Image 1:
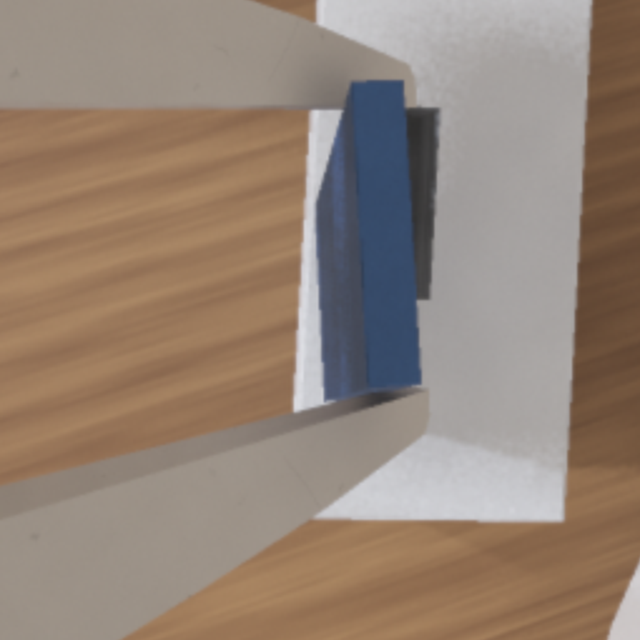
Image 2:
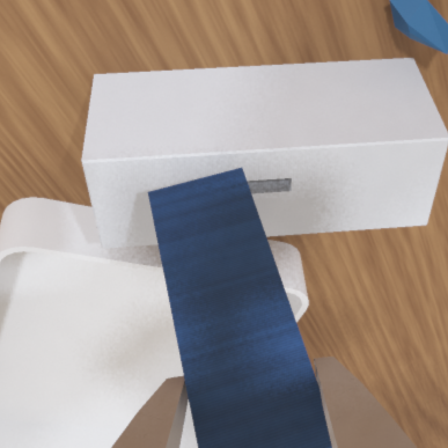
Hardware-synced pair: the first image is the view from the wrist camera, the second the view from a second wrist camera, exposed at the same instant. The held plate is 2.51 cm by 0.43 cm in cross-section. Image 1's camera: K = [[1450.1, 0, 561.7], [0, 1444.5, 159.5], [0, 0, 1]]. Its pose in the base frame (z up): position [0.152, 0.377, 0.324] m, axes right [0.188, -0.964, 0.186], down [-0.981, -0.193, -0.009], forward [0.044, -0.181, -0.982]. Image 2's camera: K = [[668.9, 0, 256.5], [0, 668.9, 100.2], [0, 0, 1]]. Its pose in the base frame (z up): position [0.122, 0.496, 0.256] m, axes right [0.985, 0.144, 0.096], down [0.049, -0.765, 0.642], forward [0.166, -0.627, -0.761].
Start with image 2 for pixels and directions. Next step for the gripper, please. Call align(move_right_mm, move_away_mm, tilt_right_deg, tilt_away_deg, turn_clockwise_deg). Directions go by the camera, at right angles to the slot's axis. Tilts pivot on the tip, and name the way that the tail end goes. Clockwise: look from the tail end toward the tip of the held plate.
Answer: align(13.0, 10.4, -10, -1, 6)
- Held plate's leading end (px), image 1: [336, 302]
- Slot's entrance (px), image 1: [415, 203]
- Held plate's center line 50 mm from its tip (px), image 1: [365, 260]
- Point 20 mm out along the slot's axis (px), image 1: [429, 206]
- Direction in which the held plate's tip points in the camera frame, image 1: [-0.21, 0.18, 0.96]
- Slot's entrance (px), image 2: [245, 187]
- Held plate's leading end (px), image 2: [196, 184]
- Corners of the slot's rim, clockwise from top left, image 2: [197, 184], [291, 178], [290, 191], [198, 197]
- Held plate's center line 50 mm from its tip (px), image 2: [244, 359]
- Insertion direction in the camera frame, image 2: [-0.10, -0.64, 0.76]
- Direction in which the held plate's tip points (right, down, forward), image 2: [-0.26, -0.63, 0.73]
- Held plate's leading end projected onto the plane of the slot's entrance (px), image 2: [195, 165]
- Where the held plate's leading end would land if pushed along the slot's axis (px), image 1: [334, 298]
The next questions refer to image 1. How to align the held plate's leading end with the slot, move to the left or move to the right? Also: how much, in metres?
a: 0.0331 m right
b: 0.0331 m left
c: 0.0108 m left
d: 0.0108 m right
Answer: d
